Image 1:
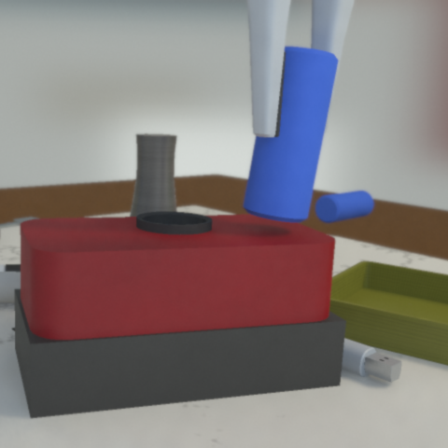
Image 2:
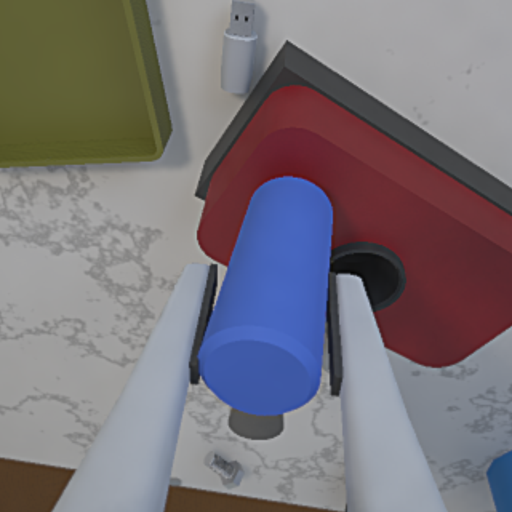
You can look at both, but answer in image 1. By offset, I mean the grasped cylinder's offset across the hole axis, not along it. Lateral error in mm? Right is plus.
40.7 mm
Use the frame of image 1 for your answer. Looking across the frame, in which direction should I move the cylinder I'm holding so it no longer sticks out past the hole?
To the left.
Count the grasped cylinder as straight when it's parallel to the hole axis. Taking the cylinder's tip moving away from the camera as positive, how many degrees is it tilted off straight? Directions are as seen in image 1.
-2°
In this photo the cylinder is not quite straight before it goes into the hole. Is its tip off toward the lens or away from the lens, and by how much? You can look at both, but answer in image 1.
Toward the lens, 2°
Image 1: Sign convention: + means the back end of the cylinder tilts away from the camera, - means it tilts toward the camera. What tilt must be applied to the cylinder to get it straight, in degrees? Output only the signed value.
-2
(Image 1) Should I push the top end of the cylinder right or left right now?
Left
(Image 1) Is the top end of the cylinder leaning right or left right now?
Right
